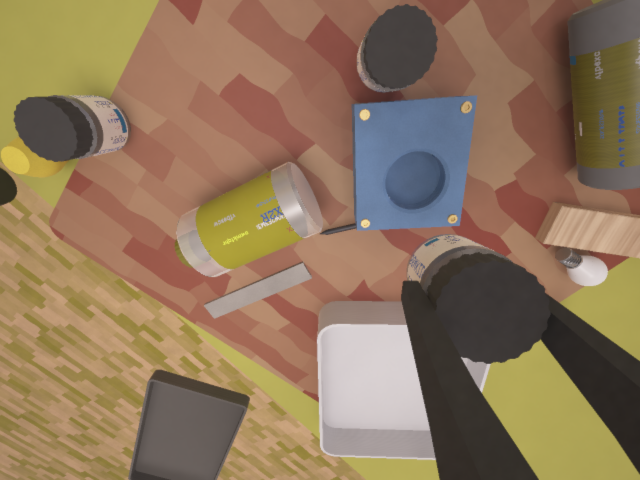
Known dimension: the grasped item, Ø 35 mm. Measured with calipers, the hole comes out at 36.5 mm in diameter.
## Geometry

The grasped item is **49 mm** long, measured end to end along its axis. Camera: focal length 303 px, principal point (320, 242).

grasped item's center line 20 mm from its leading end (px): (459, 284)
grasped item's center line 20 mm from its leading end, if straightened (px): (460, 296)
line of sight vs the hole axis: 20°
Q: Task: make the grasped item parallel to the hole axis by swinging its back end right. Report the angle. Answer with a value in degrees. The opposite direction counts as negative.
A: 4
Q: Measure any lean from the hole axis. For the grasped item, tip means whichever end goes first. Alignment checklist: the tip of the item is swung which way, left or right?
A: right
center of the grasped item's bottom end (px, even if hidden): (444, 270)
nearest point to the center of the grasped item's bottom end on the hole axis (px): (452, 218)
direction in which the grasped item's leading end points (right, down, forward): [0.11, -0.18, 0.98]
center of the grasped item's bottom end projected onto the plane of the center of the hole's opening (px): (412, 221)
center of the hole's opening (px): (415, 182)
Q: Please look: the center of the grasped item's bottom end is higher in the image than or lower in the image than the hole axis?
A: lower
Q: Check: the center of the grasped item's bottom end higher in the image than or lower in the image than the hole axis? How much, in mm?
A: 26 mm lower
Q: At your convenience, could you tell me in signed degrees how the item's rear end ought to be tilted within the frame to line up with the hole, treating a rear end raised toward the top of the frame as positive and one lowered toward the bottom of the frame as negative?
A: -15°
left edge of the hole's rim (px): (385, 182)
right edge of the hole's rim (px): (446, 182)
